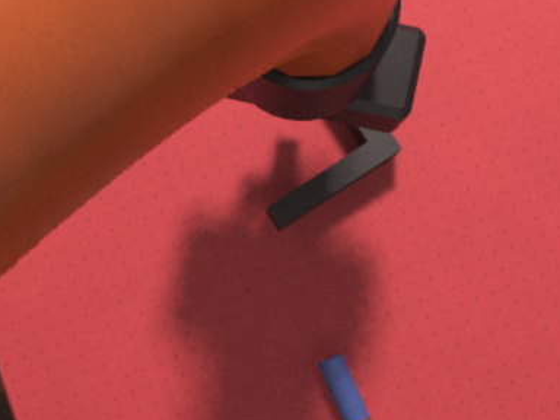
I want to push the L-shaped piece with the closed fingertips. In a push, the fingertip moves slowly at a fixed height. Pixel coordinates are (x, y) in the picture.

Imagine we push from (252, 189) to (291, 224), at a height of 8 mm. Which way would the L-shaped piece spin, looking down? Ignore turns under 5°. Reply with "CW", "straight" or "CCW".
CCW
